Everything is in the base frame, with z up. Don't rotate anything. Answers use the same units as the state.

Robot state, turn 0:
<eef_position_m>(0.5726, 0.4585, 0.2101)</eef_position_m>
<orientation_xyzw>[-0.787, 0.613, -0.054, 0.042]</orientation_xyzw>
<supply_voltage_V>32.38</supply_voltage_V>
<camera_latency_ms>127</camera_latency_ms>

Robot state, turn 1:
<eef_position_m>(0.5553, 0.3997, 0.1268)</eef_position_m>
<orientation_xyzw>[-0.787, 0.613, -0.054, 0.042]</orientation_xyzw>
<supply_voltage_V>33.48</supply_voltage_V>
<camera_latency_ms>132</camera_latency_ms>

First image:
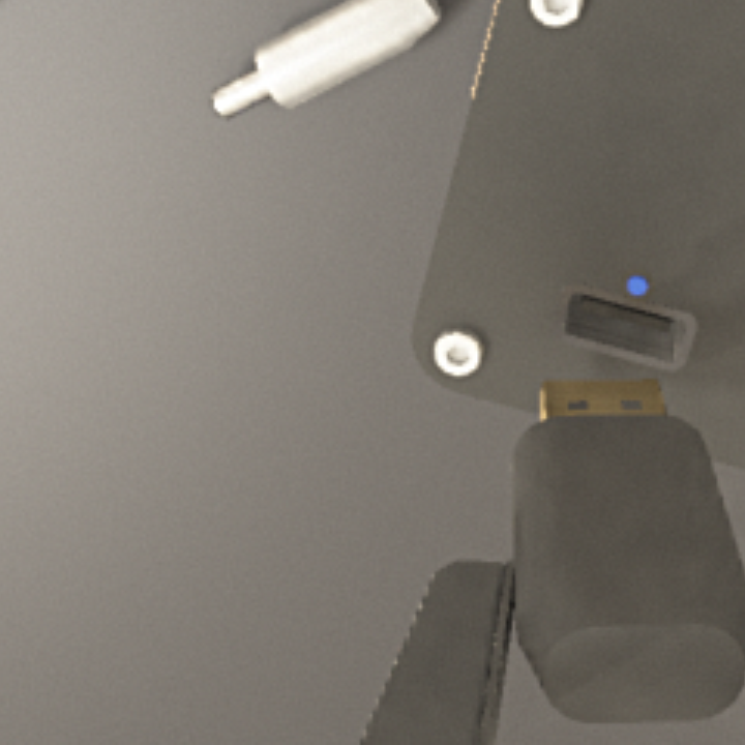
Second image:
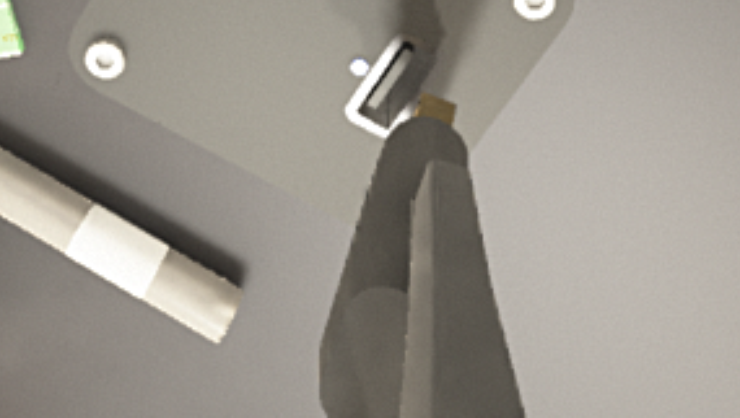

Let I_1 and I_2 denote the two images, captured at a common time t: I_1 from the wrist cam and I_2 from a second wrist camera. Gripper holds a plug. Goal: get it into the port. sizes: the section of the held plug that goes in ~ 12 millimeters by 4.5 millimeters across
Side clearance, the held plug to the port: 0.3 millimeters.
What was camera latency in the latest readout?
132 ms
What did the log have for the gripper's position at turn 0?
(0.5726, 0.4585, 0.2101)
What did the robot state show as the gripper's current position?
(0.5553, 0.3997, 0.1268)
